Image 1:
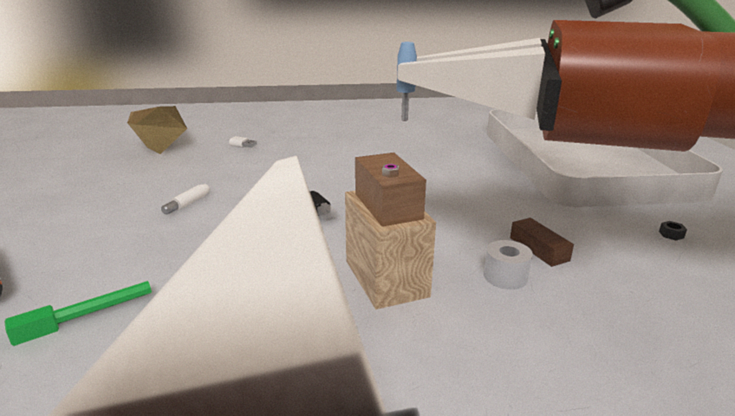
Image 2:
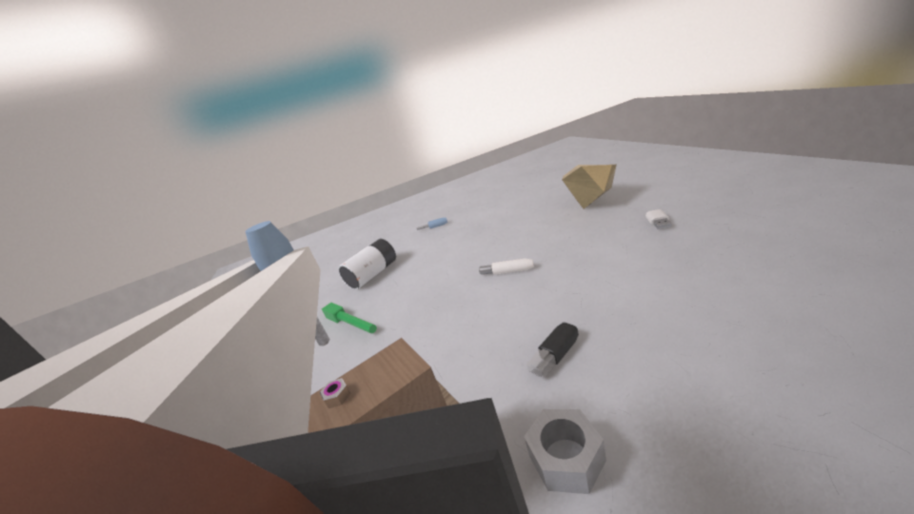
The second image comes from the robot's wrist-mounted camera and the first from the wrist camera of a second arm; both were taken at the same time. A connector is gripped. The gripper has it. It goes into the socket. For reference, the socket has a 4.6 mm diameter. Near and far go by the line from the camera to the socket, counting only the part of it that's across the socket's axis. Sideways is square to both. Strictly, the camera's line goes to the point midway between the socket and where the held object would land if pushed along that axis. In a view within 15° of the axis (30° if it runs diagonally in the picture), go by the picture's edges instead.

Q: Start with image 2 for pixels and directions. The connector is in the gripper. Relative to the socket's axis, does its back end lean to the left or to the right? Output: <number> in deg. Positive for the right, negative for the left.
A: 0.0

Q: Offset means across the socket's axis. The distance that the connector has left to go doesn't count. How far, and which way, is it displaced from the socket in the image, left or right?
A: 5.5 mm right

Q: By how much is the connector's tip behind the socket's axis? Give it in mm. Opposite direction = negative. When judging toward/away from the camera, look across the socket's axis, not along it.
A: -10.8

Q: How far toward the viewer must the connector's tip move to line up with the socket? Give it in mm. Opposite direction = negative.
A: -10.8
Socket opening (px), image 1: [390, 166]
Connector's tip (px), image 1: [404, 120]
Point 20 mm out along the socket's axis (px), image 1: [391, 134]
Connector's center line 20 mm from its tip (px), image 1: [405, 87]
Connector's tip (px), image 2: [324, 343]
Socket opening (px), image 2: [332, 388]
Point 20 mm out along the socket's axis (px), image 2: [309, 350]
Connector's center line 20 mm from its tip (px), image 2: [297, 295]
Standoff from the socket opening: 25.7 mm
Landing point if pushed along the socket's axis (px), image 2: [354, 394]
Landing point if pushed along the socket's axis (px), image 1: [403, 161]

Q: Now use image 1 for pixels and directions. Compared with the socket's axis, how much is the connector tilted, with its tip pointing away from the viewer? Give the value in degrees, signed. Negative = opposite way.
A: 0.0
